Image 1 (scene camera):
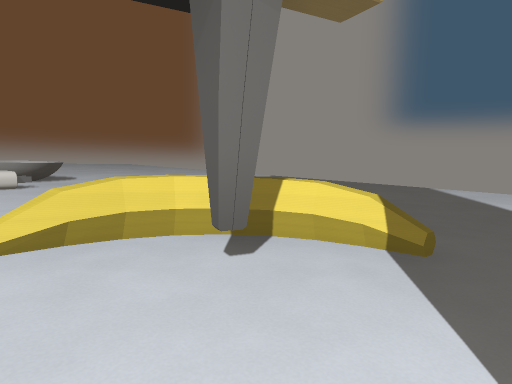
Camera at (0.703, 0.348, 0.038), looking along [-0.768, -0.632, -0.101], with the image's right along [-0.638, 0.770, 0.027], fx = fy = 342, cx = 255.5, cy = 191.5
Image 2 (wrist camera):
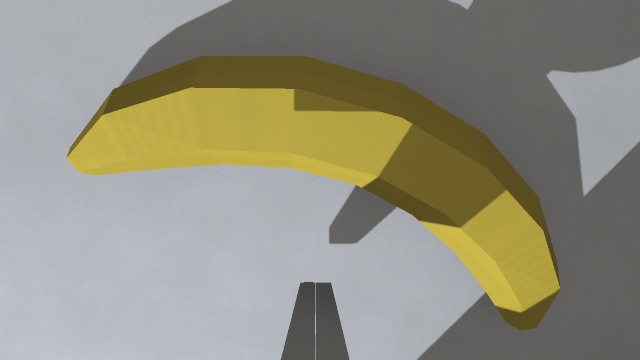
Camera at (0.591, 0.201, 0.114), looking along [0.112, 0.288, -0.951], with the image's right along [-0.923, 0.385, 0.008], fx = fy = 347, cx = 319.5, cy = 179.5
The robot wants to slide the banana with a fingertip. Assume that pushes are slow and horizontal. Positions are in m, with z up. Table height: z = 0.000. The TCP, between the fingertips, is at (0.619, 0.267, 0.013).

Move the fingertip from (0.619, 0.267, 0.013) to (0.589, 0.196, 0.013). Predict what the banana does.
It slides, and turns clockwise by about 20° (seen from above).
